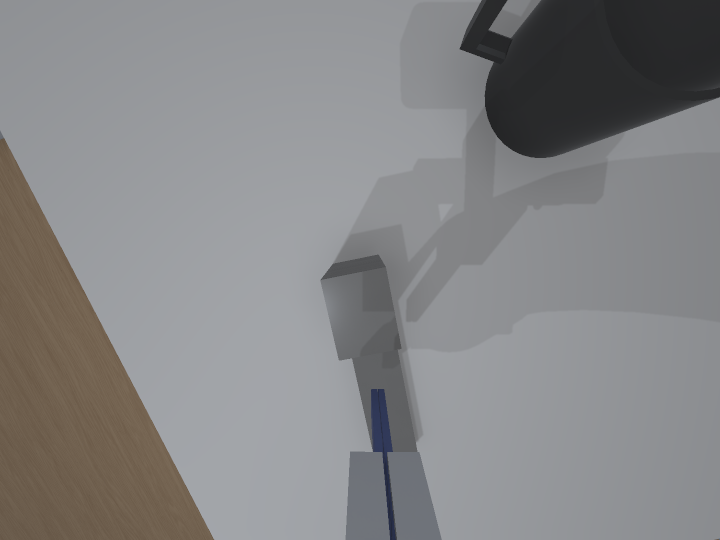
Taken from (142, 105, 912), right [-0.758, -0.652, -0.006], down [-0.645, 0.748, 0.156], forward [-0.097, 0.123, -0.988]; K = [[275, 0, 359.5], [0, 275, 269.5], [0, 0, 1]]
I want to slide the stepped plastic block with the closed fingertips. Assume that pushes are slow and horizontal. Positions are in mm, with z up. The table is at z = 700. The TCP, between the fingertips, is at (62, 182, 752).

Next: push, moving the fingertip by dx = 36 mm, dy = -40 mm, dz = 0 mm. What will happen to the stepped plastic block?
It slides along with almost no turn.

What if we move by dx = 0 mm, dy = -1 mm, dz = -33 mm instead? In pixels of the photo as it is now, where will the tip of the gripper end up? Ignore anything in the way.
(376, 371)

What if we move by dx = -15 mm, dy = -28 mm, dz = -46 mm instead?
(412, 351)
